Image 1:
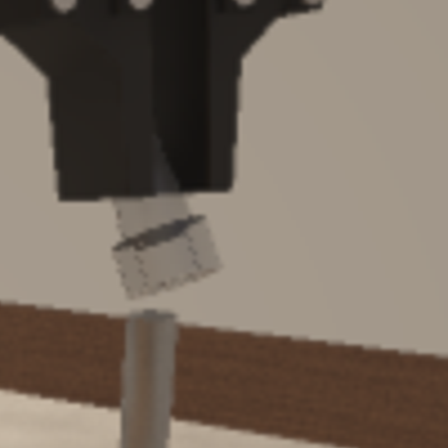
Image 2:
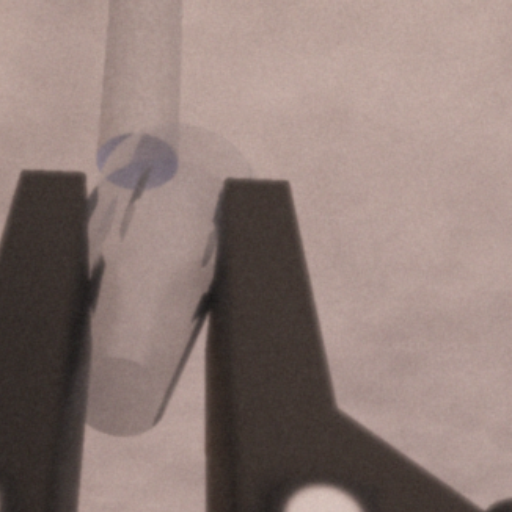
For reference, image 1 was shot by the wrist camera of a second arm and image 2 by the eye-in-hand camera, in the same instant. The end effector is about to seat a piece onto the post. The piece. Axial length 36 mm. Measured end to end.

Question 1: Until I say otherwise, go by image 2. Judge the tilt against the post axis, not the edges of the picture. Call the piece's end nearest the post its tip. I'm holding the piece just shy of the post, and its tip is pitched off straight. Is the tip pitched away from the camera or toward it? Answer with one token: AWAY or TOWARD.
AWAY
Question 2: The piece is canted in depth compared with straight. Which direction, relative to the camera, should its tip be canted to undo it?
Toward the camera
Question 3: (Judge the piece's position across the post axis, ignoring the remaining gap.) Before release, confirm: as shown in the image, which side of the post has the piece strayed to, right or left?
Right
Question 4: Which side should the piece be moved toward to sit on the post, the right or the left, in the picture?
left
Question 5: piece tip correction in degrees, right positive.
-7
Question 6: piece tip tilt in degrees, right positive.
7
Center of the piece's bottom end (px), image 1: (174, 283)
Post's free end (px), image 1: (152, 314)
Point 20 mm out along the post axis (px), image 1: (159, 205)
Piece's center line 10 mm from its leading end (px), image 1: (158, 232)
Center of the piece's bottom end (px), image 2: (178, 201)
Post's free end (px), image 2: (137, 162)
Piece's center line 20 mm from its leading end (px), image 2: (150, 292)
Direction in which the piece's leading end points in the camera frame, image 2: [0.15, -0.56, 0.82]
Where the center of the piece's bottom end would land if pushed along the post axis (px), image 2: (179, 163)
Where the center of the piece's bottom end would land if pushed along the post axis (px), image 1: (172, 312)
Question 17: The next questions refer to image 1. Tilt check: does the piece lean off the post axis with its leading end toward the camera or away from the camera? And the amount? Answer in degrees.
Toward, 16 degrees
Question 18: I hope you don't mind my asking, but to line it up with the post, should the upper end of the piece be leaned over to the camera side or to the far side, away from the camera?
Camera side
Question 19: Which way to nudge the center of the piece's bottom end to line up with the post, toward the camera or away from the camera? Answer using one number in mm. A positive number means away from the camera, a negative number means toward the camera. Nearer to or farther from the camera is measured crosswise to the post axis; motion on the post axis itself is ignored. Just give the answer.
-2.8
